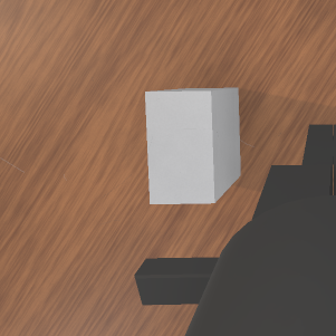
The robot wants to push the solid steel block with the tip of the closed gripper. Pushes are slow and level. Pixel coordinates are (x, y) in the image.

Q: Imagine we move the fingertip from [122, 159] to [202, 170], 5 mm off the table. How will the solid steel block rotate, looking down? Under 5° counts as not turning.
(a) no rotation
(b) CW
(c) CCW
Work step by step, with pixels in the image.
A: In the image, it goes mostly right.
The center of mass is at [199, 139]. Projected to the push's height, it's at [210, 133].
The push's line passes below the center of mass.
Pushing right, below the center of mass, turns it counterclockwise.
Answer: c
